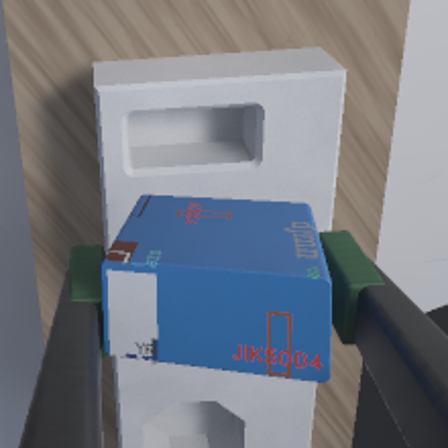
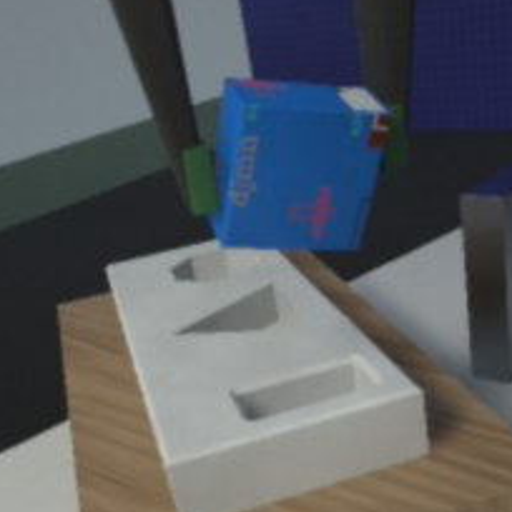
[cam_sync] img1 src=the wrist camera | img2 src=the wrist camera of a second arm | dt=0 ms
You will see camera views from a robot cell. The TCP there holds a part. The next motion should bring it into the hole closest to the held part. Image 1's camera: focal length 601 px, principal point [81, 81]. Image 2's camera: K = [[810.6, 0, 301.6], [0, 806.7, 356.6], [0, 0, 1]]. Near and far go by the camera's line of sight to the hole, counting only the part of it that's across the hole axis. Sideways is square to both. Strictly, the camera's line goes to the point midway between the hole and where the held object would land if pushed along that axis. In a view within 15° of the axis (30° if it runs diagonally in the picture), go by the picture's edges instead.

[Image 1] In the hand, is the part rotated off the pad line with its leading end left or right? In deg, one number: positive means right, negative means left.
15
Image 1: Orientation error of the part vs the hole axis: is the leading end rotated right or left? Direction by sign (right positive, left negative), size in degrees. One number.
10
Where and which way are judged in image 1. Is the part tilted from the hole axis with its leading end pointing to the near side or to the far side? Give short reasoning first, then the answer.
Leading end at [222, 236]
30 mm back along its center line: [214, 291]
If it were straight, that would be at [253, 325]
The difference has a component of 36.0 px to the near side
At about 3.82 px/mm, that's 36.0 / 3.82 = 9.4 mm
Its tail end leans asin(9.4 / 30) = 18° that way, so its leading end points to the far side
Answer: Far side
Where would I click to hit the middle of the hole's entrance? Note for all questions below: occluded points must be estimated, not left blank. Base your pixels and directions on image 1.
[192, 140]
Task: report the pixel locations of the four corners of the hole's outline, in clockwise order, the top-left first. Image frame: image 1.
[126, 116], [258, 108], [256, 164], [129, 172]
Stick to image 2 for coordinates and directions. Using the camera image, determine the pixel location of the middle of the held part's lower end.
[283, 232]
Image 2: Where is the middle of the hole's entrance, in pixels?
[305, 386]
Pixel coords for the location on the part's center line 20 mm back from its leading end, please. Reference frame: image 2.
[294, 170]
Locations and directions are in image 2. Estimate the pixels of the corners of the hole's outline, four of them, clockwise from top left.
[234, 390], [355, 356], [378, 381], [249, 418]
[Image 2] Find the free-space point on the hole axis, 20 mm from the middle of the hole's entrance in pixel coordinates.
[295, 330]
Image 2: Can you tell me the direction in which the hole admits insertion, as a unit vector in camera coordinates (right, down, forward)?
[0.15, 0.89, 0.44]
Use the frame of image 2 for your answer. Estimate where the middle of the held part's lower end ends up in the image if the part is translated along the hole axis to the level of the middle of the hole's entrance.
[308, 384]
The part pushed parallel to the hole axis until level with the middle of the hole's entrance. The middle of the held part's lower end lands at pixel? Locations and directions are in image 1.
[188, 142]
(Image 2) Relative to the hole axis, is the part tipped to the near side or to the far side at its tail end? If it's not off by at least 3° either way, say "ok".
Near side
